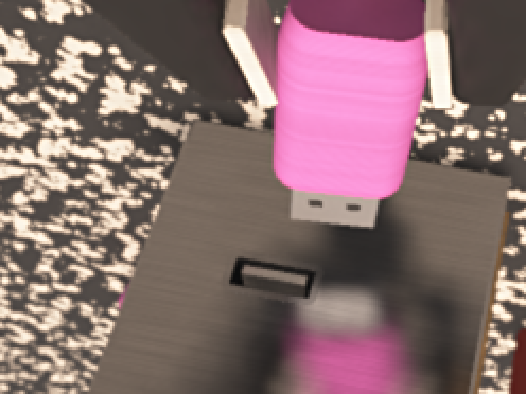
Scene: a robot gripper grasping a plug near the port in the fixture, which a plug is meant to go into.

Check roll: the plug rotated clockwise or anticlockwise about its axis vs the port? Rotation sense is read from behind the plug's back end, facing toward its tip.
Anticlockwise
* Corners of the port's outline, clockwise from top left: (237, 256), (316, 271), (308, 299), (227, 284)
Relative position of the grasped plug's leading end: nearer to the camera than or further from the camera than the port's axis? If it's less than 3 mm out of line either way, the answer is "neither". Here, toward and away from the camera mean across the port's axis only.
Further
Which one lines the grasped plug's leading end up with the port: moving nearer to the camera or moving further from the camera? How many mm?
4 mm nearer
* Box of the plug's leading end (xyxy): [289, 191, 376, 228]
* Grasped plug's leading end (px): (333, 210)
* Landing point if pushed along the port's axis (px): (335, 248)
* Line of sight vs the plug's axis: 28°
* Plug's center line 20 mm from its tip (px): (343, 138)
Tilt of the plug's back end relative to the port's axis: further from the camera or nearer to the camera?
Nearer
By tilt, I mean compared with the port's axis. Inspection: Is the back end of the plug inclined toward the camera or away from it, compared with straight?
The back end is inclined 4° toward the camera.
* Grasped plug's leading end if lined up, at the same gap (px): (267, 240)
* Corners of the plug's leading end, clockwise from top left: (293, 191), (376, 201), (373, 228), (289, 219)
